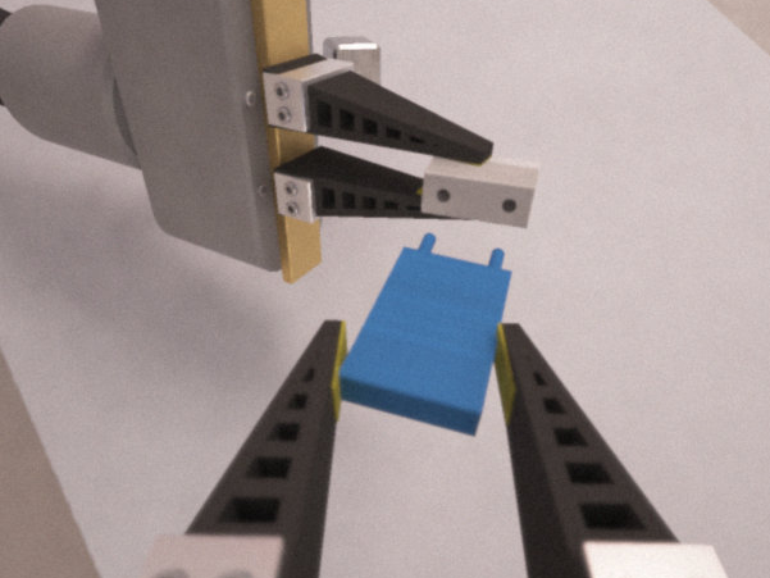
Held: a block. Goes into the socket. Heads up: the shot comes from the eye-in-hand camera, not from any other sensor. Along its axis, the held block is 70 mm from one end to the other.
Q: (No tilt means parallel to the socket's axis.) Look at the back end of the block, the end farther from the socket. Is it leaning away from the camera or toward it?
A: Away
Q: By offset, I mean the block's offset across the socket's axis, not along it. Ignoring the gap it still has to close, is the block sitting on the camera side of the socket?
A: No
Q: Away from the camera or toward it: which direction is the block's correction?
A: Toward the camera.
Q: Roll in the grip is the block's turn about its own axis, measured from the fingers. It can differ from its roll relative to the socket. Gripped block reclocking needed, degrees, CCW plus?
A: +5°
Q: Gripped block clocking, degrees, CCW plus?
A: -5°
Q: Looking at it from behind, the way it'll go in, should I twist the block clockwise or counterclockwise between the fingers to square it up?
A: counterclockwise
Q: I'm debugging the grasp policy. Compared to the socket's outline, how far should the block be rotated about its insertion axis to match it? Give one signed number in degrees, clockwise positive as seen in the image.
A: -3°
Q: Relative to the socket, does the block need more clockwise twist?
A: No.
